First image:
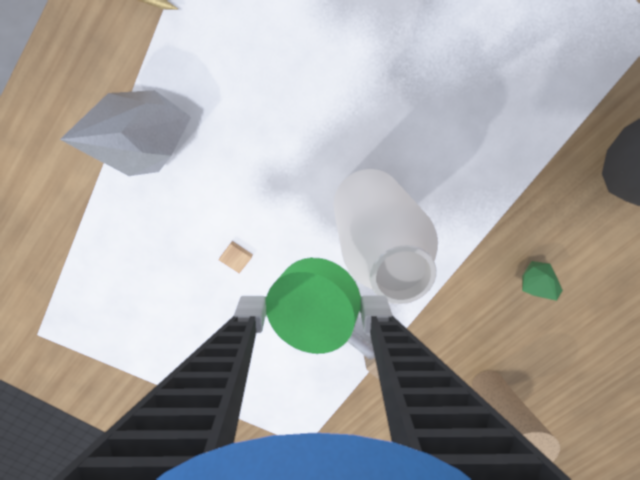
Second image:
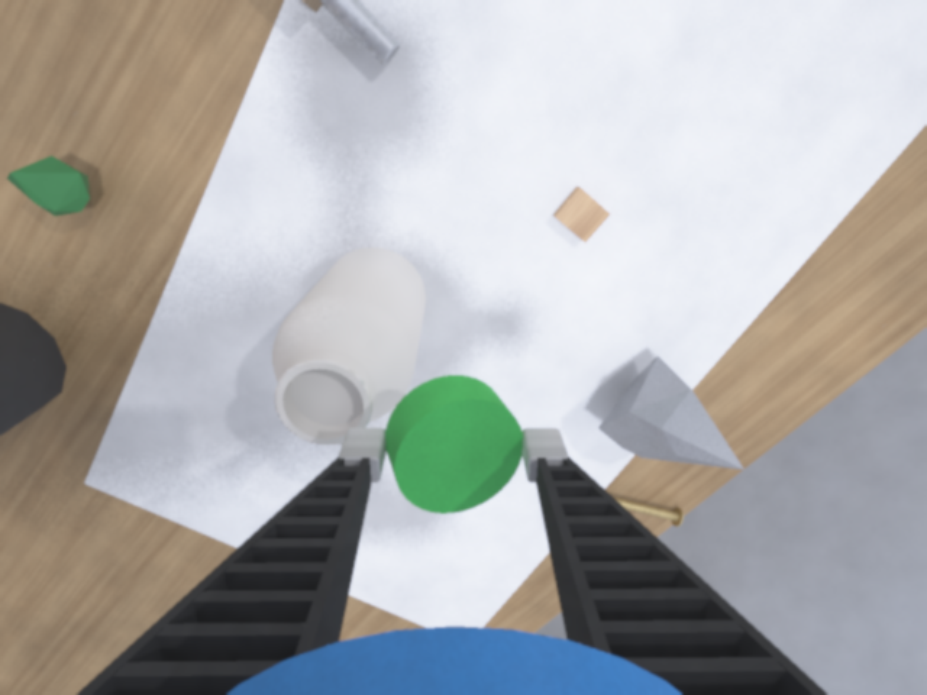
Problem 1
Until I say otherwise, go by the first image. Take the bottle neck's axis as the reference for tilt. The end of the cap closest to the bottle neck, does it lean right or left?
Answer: It leans right.

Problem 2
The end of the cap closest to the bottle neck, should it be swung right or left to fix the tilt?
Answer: It should be swung left.

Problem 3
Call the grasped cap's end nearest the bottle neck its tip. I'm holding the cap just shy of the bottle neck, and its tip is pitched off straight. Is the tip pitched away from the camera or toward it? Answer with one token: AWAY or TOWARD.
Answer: AWAY

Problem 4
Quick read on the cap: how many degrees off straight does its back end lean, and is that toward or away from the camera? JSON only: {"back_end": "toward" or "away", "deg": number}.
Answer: {"back_end": "toward", "deg": 6}

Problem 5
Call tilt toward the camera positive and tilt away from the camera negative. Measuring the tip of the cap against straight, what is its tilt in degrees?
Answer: -6°

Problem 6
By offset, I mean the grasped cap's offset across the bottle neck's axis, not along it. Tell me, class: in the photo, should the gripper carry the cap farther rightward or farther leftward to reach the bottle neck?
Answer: It should carry it farther rightward.
